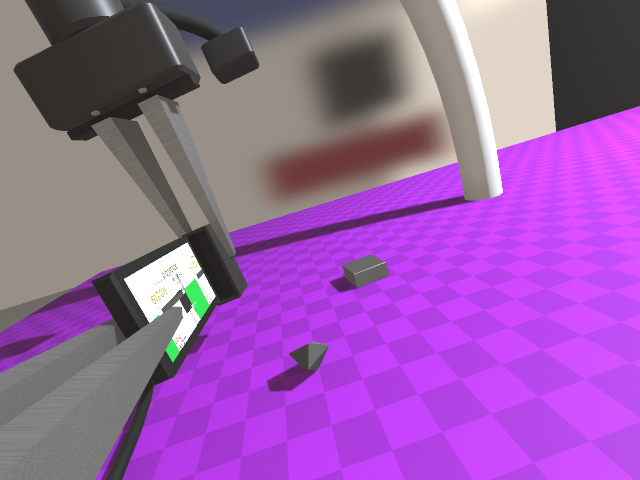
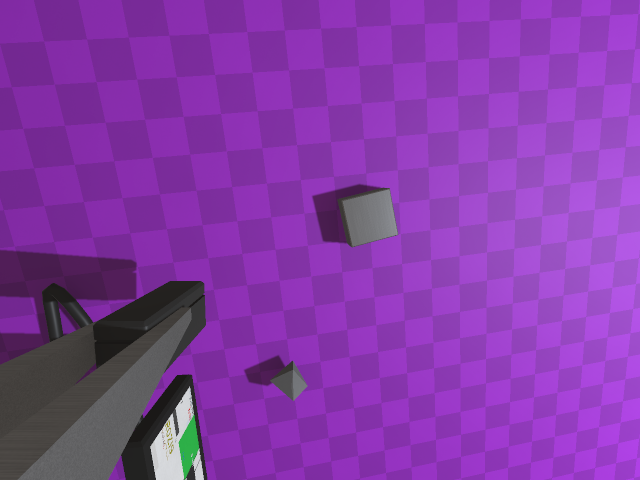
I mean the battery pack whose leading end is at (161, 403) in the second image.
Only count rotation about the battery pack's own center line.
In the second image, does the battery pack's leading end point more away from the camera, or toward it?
toward
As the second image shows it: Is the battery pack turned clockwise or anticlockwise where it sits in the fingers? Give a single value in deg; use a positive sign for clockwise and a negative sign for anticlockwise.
23
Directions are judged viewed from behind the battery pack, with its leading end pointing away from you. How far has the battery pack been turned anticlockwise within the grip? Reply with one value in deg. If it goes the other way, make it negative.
23
